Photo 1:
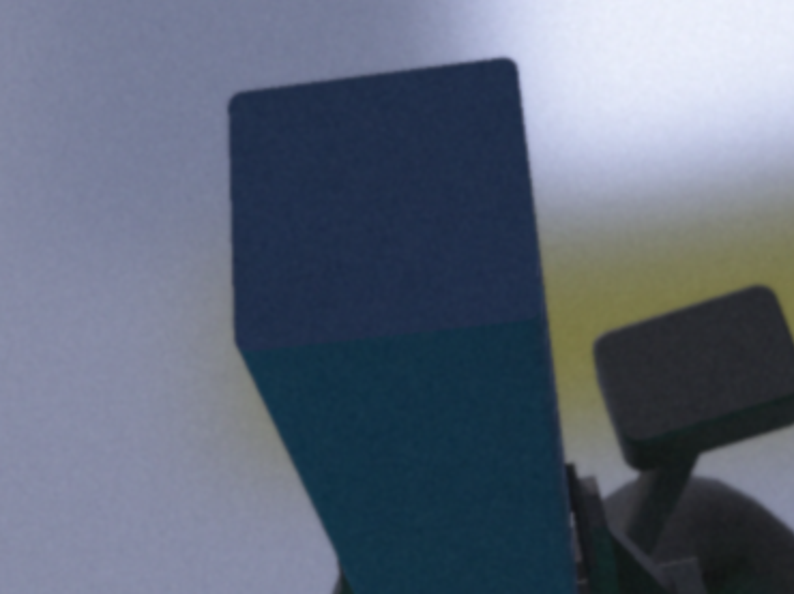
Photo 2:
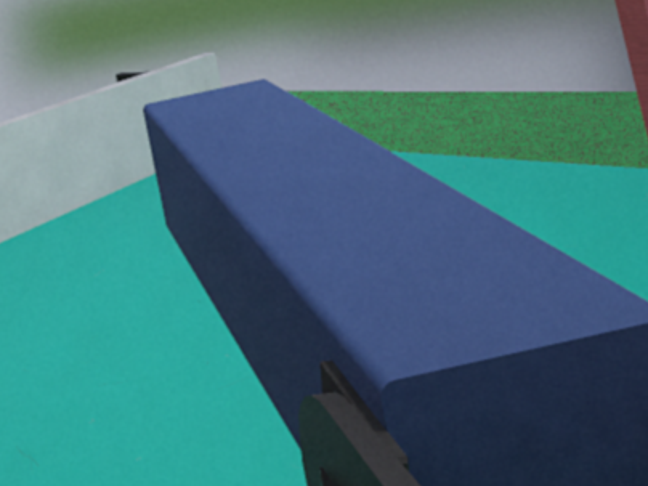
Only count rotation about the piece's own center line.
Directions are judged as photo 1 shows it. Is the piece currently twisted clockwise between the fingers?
yes
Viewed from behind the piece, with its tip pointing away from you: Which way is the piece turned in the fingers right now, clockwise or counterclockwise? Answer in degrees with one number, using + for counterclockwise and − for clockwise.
6
